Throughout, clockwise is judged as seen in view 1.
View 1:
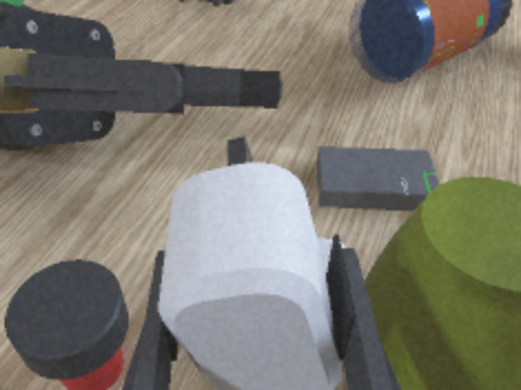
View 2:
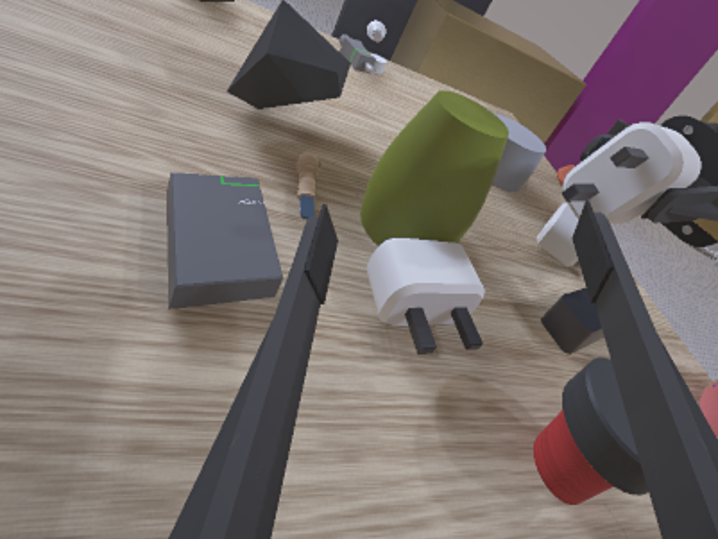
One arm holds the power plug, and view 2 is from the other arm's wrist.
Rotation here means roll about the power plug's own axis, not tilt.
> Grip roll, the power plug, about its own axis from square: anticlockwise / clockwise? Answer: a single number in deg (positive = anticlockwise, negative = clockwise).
15
